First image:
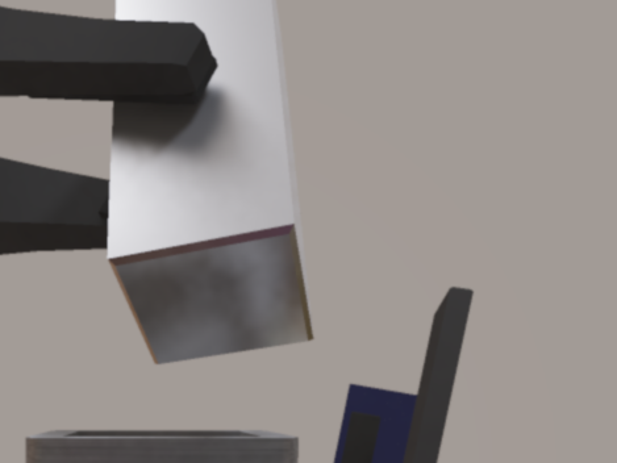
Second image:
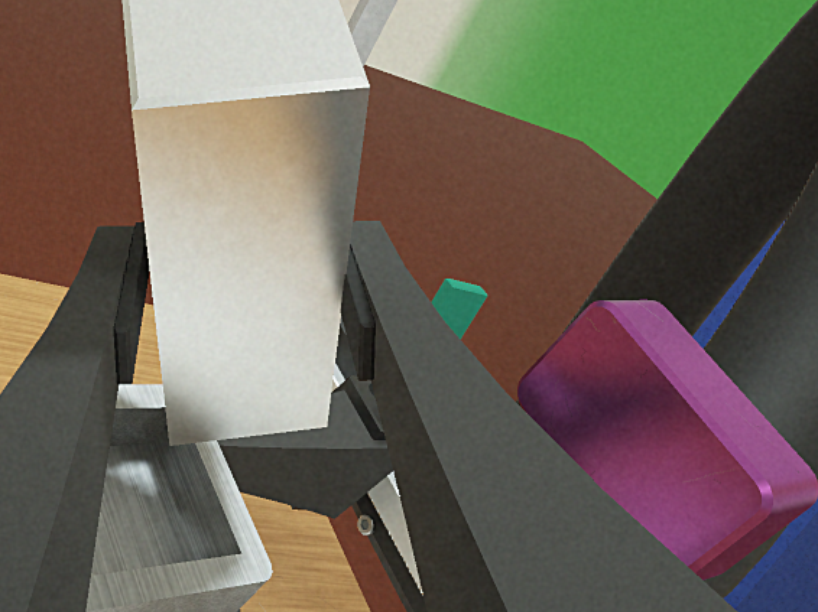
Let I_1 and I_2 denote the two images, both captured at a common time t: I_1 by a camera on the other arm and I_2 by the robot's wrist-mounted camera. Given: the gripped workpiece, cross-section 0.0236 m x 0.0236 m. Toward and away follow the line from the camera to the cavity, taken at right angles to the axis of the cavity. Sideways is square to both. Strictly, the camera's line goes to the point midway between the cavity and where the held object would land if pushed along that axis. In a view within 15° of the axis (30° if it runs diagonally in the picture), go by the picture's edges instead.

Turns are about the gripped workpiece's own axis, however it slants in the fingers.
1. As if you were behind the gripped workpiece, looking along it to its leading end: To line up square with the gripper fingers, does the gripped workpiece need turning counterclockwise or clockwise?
clockwise
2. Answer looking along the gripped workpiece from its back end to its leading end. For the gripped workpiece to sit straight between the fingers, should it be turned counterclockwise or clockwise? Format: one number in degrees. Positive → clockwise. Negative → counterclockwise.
6
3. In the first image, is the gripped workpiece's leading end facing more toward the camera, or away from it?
toward
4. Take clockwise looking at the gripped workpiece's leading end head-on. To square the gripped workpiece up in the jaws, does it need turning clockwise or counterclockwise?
counterclockwise
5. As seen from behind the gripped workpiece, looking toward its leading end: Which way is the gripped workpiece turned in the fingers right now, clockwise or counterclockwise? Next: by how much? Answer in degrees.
6° counterclockwise
